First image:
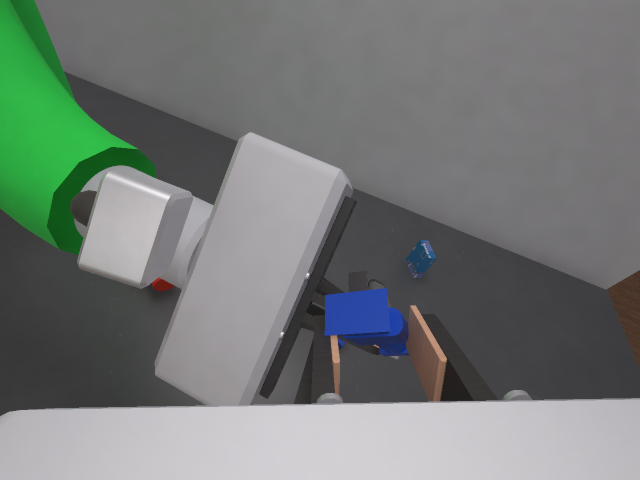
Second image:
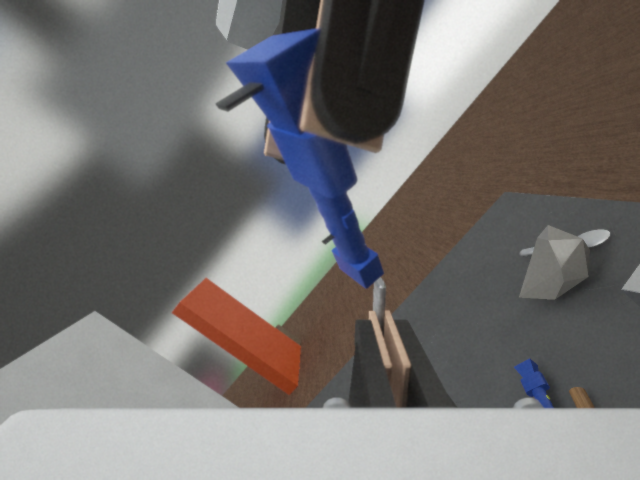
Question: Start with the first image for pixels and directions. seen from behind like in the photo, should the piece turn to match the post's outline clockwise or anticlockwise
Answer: clockwise
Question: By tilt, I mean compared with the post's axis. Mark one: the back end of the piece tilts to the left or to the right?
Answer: left
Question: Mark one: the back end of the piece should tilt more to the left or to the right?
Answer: right
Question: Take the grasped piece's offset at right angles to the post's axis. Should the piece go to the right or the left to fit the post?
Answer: It should go to the left.
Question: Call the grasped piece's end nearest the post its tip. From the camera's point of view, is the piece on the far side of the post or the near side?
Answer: The near side
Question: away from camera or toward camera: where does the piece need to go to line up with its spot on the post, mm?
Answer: away from camera, 4.6 mm
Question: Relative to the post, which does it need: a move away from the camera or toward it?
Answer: away
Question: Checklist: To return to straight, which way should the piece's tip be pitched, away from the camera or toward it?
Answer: The tip should be pitched 33° toward the camera.
